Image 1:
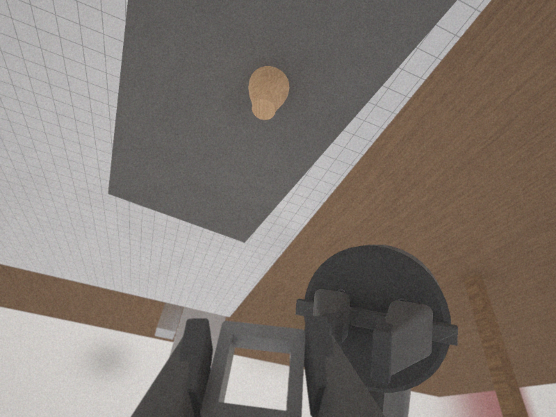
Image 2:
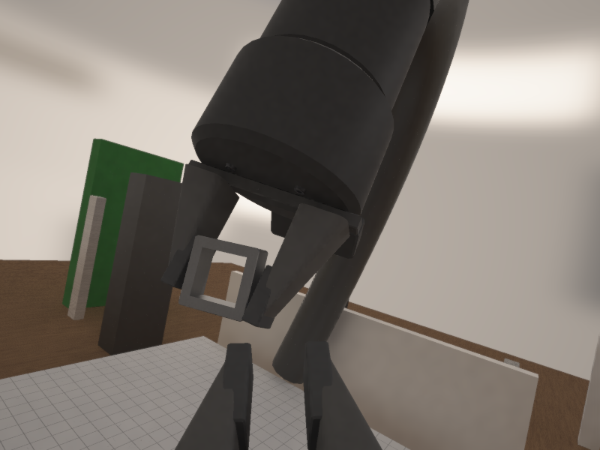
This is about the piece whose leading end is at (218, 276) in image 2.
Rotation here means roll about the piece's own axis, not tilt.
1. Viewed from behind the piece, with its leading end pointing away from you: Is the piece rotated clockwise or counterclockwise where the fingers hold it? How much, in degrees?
Clockwise, 9°
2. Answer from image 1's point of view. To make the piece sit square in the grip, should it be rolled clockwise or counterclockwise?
Counterclockwise
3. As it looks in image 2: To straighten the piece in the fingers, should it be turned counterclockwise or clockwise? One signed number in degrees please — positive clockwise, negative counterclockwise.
+9
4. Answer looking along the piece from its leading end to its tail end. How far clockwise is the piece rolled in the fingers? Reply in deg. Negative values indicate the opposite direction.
-9
